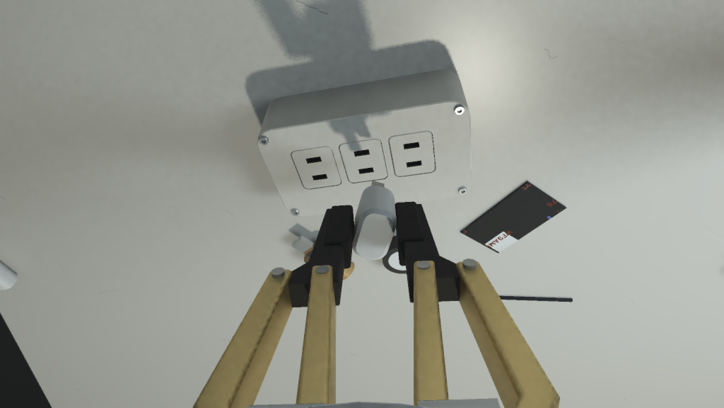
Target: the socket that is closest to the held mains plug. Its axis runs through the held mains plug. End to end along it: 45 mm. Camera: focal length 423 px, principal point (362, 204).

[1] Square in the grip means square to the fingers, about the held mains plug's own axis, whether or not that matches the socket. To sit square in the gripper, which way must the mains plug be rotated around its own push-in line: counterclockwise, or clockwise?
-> It must be rotated counterclockwise, by 19 degrees.

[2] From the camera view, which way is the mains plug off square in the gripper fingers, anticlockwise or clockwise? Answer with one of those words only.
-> clockwise

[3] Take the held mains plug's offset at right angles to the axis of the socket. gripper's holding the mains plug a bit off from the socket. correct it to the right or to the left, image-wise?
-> to the left

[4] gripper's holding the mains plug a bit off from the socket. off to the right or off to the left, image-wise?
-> to the right

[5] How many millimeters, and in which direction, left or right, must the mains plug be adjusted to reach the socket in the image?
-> 6 mm, left

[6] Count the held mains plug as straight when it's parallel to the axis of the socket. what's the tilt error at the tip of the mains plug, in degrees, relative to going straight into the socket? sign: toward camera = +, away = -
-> -20°

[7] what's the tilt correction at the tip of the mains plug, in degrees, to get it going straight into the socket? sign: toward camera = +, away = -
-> +20°

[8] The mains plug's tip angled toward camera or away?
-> away

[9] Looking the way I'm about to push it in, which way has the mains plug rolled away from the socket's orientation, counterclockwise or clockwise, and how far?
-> Clockwise, 26°.
